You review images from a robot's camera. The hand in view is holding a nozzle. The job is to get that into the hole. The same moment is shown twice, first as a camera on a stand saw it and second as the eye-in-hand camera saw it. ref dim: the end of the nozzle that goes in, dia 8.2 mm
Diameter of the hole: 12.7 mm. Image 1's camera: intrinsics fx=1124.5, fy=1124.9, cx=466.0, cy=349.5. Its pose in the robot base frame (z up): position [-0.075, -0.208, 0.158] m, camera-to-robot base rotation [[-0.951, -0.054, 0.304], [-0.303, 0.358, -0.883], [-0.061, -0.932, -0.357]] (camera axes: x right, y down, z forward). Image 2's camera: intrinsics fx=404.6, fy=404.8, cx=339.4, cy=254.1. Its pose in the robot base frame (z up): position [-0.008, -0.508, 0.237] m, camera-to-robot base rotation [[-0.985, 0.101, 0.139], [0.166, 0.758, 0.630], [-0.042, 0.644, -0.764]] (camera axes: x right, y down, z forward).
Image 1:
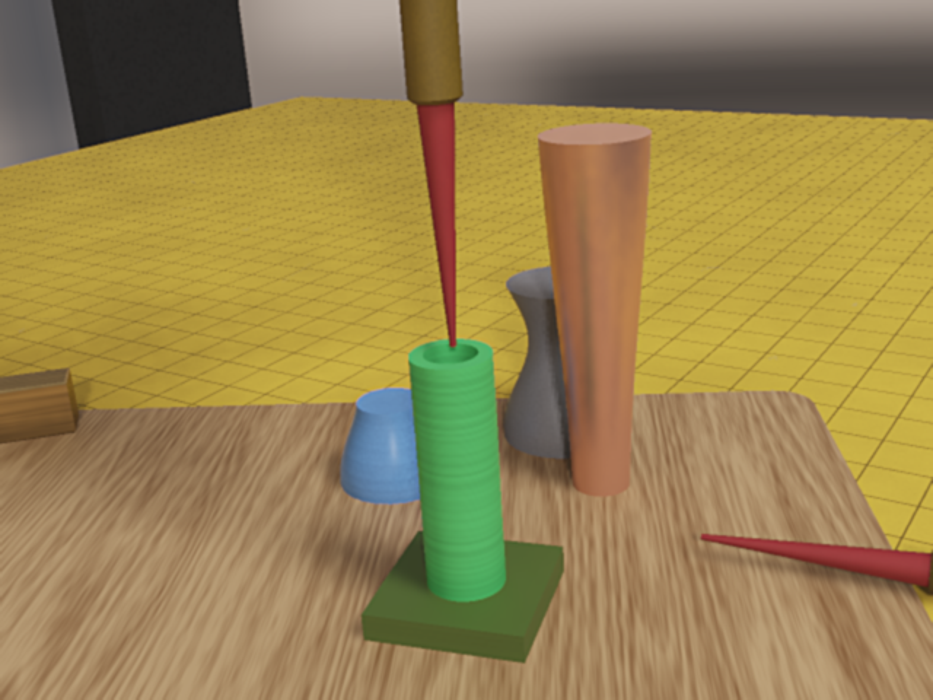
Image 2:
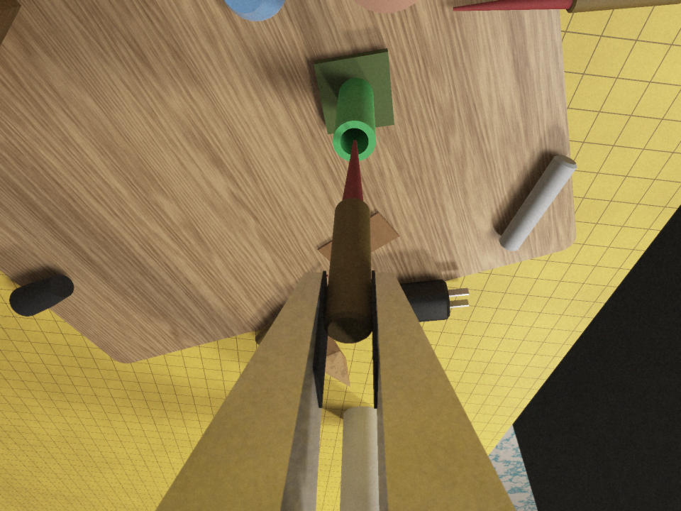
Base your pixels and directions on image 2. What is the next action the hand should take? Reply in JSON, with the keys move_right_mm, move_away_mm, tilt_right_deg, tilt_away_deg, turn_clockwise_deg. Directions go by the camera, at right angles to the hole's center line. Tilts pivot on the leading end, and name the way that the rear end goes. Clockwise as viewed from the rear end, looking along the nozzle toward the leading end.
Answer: {"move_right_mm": -0.3, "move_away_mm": 0.9, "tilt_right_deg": 0, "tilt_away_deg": 0, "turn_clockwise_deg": 0}
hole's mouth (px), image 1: (450, 353)
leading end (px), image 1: (453, 345)
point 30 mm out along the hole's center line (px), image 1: (441, 224)
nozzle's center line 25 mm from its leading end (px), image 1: (445, 238)
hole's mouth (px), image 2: (354, 141)
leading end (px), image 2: (355, 141)
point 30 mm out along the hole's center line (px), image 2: (353, 175)
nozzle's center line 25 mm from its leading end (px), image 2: (354, 168)
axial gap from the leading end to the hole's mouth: 1.6 mm
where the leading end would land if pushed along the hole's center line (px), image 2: (355, 140)
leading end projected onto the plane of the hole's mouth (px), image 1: (453, 352)

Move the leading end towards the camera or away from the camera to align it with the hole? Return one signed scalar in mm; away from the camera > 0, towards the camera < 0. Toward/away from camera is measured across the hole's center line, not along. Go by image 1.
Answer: -0.6
